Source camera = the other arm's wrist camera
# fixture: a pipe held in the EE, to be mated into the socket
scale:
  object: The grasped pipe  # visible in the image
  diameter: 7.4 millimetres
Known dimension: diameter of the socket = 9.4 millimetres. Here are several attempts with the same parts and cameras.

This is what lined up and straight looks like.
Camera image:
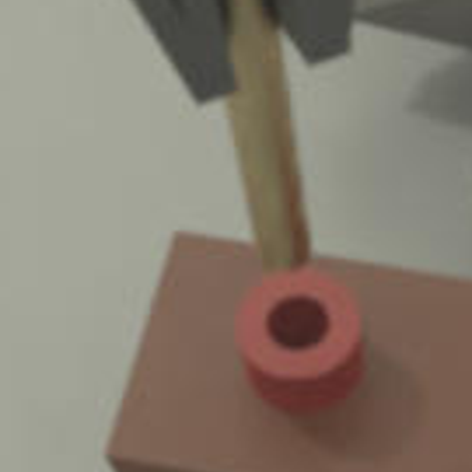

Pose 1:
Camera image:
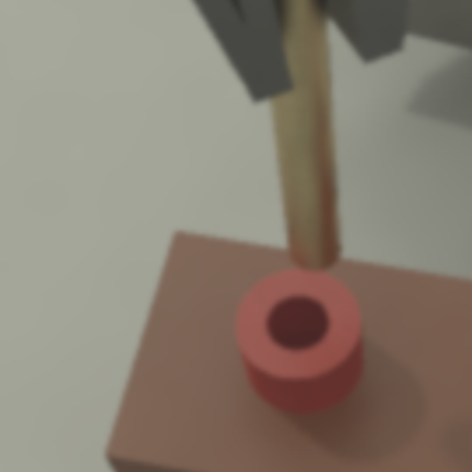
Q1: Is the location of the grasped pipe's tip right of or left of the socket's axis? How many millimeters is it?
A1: Right, 4.1 mm

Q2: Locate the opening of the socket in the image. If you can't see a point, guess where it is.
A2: (297, 322)

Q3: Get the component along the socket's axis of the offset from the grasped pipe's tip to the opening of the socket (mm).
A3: 12.1 mm

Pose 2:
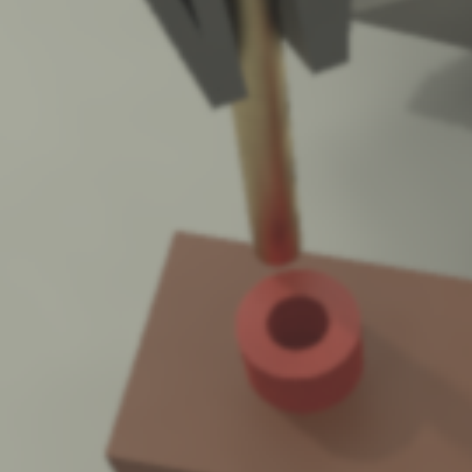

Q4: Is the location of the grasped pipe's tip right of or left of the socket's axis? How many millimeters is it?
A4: Left, 0.8 mm

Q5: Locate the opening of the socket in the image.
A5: (297, 322)

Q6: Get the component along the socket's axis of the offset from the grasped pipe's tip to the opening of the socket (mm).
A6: 1.9 mm

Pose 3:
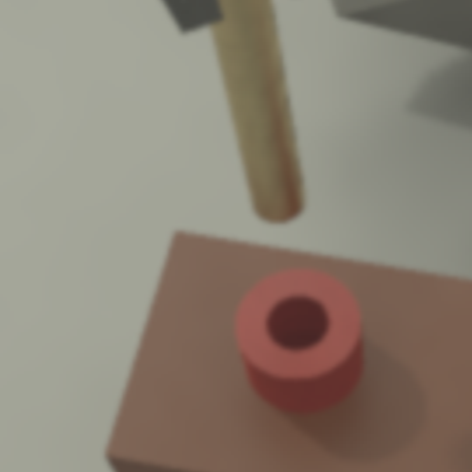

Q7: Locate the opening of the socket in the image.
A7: (297, 322)

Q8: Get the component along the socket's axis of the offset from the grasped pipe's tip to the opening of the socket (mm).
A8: 18.7 mm

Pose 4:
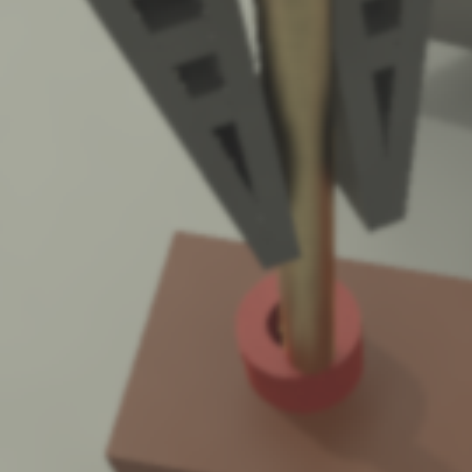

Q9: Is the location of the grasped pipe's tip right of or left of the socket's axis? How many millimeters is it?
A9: Right, 1.1 mm

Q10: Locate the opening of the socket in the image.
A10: (297, 322)

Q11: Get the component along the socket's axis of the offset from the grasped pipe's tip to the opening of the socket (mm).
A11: 2.0 mm

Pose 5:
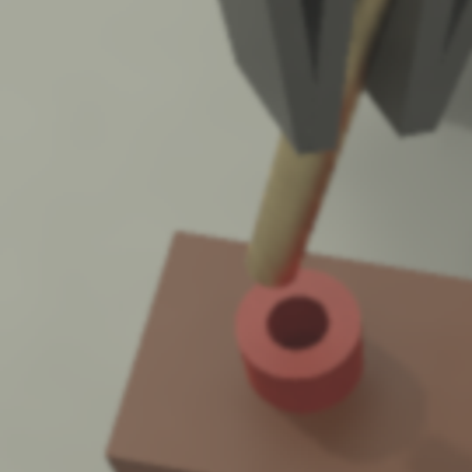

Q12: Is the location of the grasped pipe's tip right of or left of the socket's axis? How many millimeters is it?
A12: Left, 2.0 mm

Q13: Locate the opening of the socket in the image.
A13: (297, 322)

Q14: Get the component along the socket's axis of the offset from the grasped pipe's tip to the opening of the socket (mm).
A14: 11.9 mm

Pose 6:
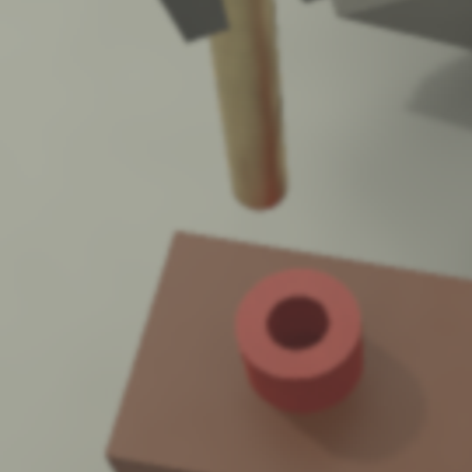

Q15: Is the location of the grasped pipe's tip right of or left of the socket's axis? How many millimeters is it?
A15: Left, 1.6 mm

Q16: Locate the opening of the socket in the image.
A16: (297, 322)

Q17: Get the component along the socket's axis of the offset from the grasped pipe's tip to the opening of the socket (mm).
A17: 24.0 mm
